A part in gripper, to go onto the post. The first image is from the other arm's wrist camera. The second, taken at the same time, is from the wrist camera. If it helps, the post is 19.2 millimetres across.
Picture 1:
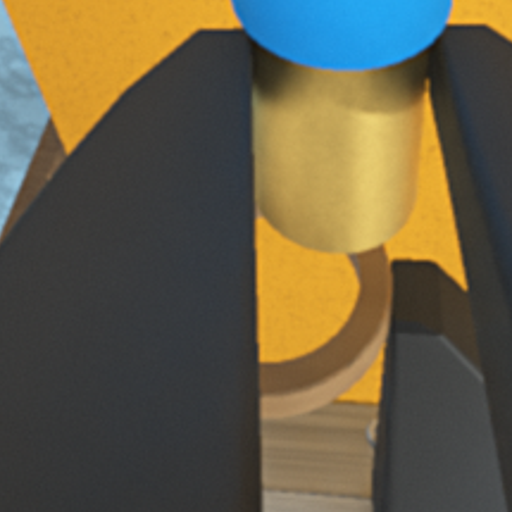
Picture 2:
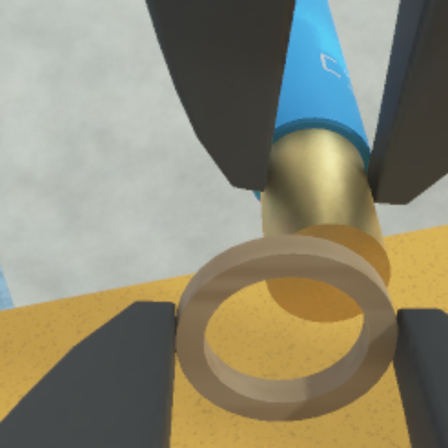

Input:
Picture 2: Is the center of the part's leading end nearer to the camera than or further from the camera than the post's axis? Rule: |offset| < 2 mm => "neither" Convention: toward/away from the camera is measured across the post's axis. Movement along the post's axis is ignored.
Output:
nearer
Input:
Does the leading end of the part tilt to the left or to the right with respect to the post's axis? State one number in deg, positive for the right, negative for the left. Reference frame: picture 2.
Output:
-2
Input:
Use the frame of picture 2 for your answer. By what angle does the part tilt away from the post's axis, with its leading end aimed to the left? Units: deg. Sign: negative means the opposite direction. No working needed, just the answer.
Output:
2
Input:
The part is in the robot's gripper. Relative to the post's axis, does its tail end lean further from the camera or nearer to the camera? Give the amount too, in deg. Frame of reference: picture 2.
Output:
1° further
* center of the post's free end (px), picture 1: (334, 181)
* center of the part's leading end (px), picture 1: (266, 273)
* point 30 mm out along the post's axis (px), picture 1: (329, 339)
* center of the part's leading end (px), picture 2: (283, 320)
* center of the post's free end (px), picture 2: (327, 274)
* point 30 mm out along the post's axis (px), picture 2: (353, 432)
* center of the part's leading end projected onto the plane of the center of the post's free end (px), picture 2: (277, 259)
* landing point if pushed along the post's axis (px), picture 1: (265, 197)
